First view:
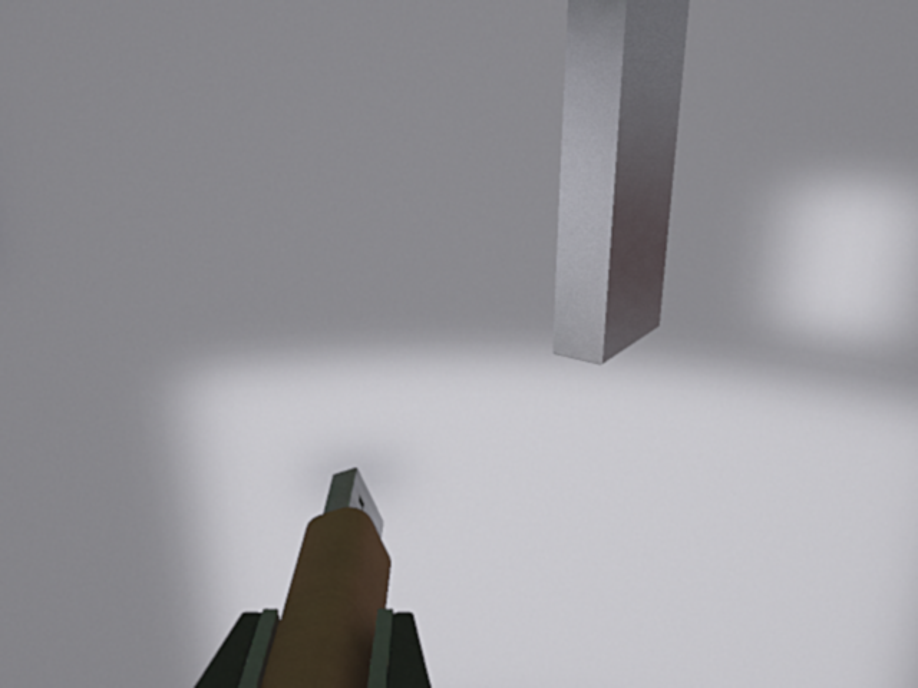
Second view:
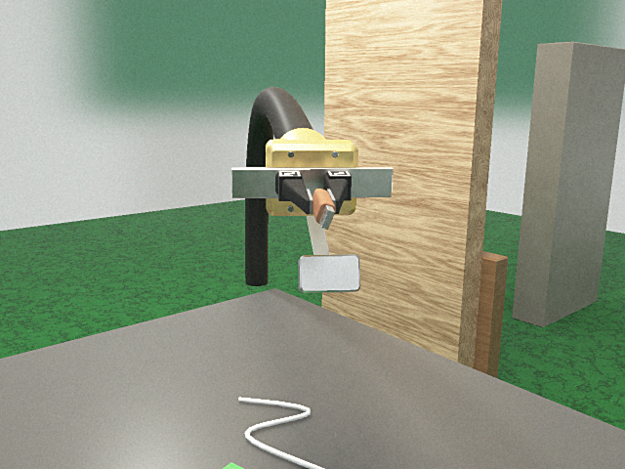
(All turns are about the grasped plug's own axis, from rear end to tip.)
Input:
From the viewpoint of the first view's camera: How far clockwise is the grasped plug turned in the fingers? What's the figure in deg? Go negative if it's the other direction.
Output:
-20
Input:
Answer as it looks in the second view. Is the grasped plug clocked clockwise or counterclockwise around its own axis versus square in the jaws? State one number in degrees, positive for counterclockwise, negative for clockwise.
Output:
-20
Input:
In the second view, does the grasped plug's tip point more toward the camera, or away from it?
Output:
toward
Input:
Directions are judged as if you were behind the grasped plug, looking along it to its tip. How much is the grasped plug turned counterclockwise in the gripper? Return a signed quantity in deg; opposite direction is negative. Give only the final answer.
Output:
20
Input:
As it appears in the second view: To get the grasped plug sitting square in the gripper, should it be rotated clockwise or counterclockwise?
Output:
counterclockwise
